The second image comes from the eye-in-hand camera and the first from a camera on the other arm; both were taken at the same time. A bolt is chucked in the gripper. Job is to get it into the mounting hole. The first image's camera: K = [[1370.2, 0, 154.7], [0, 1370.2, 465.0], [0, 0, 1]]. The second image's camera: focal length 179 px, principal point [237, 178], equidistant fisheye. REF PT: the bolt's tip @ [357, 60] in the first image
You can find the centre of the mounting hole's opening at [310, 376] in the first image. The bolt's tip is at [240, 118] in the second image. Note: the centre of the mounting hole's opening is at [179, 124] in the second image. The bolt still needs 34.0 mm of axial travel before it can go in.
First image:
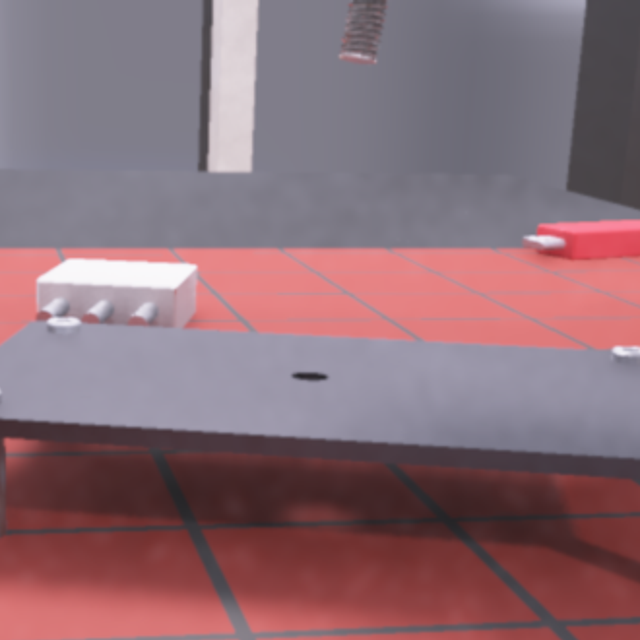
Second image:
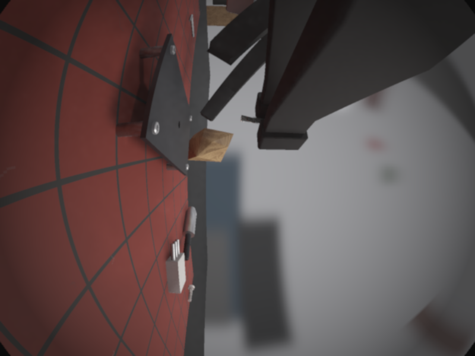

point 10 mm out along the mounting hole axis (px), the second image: [196, 124]
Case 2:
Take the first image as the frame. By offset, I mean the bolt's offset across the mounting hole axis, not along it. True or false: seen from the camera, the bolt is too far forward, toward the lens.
True
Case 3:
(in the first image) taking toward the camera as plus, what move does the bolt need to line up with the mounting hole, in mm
-3 mm
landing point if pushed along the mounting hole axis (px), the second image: [178, 117]
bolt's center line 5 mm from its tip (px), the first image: [367, 10]
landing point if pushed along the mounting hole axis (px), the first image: [338, 384]
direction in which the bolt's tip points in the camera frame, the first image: [-0.17, 0.97, 0.16]
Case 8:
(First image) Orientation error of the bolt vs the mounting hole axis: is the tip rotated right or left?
left
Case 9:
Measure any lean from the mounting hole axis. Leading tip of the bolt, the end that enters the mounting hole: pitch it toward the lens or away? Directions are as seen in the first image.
Away
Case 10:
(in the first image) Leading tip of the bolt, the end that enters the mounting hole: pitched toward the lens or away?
Toward the lens
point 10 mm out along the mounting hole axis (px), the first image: [314, 287]
